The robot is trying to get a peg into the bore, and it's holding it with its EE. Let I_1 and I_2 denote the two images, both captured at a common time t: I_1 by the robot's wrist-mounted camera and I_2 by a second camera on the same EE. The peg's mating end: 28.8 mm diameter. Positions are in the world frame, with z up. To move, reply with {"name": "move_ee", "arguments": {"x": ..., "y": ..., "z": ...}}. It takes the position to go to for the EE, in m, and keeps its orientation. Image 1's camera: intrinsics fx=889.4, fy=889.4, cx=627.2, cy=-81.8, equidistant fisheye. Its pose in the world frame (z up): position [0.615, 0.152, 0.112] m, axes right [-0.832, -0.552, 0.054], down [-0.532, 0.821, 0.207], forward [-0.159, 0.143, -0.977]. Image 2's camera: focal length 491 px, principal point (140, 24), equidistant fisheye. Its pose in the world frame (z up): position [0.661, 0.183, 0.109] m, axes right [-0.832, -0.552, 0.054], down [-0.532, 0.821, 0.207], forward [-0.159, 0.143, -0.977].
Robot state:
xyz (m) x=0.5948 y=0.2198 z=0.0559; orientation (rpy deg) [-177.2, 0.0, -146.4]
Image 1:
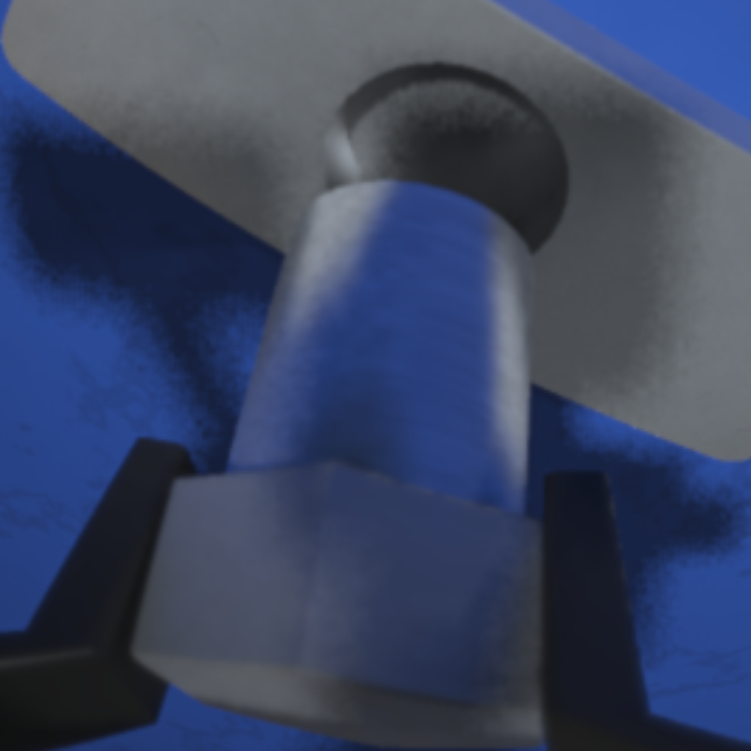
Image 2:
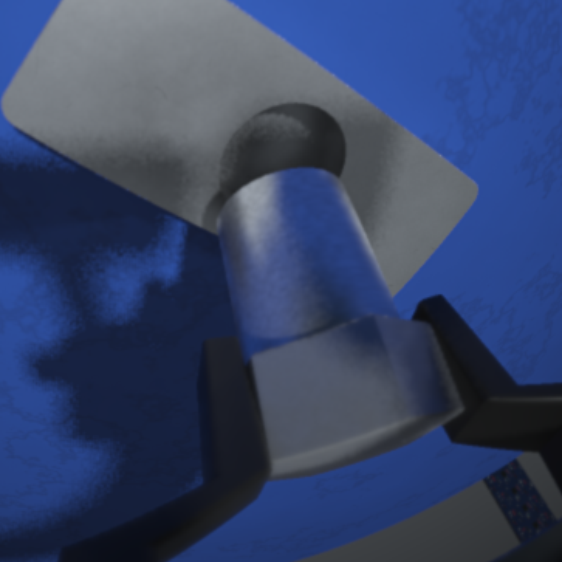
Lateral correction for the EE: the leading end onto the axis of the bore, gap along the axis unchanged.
{"name": "move_ee", "arguments": {"x": 0.5957, "y": 0.2128, "z": 0.0559}}
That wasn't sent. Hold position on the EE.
{"name": "move_ee", "arguments": {"x": 0.5948, "y": 0.2198, "z": 0.0559}}
